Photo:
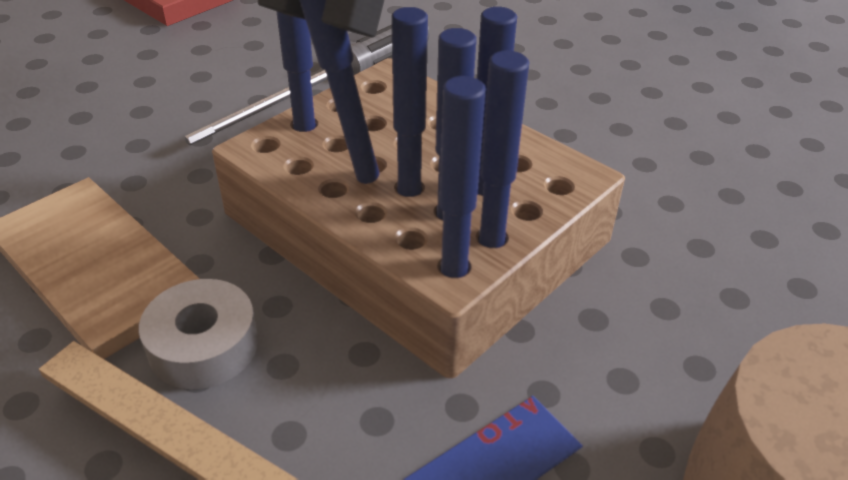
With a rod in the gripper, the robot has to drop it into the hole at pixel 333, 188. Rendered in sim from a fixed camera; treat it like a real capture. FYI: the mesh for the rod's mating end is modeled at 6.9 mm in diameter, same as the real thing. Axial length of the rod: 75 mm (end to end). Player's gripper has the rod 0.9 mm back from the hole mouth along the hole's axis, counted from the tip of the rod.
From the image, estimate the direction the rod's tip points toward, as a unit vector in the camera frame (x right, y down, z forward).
[0.13, 0.62, 0.78]
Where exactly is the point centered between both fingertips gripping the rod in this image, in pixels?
(316, 21)
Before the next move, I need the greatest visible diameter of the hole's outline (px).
26 px
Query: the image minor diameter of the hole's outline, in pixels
16 px
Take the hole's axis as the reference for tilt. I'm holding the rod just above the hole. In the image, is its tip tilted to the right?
Yes
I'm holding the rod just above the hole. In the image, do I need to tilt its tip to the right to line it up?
No
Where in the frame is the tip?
(367, 175)
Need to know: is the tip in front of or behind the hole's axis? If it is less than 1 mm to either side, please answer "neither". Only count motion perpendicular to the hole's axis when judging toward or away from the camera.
Behind
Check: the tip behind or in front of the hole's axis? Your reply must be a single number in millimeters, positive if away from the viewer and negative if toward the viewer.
4.1
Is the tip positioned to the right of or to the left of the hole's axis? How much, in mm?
Right, 10.0 mm
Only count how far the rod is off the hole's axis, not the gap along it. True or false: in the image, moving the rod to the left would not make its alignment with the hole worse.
True
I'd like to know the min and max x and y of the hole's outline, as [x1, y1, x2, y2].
[320, 180, 346, 196]
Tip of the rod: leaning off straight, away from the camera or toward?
Away
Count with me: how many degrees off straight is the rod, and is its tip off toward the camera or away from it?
8 degrees, away from the camera.
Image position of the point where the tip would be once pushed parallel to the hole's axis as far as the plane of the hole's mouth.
(367, 177)
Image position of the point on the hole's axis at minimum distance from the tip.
(333, 185)
